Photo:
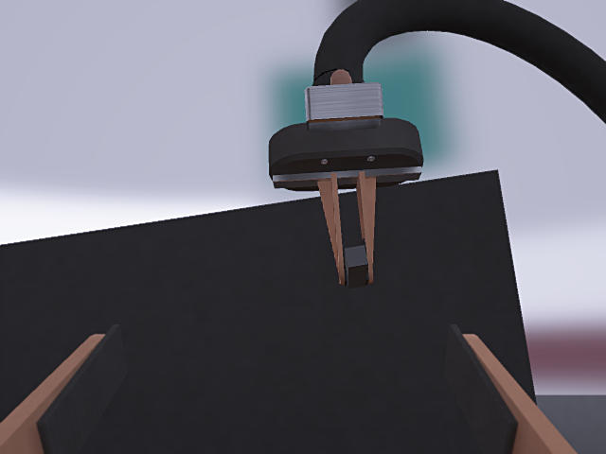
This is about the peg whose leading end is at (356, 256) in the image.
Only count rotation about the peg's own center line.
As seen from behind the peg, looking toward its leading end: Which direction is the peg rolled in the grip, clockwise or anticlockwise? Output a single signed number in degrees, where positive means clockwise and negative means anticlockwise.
6

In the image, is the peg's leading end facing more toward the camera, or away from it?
toward
